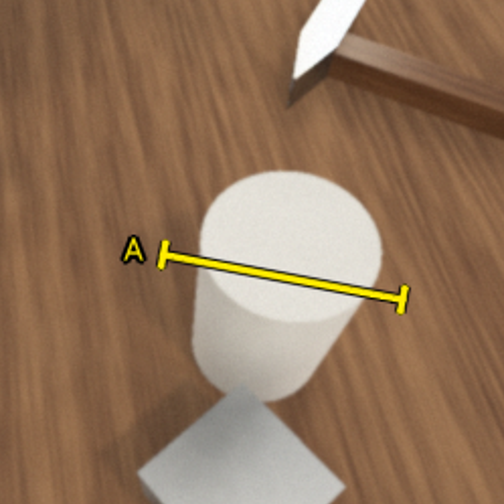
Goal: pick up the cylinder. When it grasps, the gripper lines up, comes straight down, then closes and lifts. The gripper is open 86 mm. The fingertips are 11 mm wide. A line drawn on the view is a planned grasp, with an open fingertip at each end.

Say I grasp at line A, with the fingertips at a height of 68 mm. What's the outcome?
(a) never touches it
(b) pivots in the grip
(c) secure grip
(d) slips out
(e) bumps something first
c
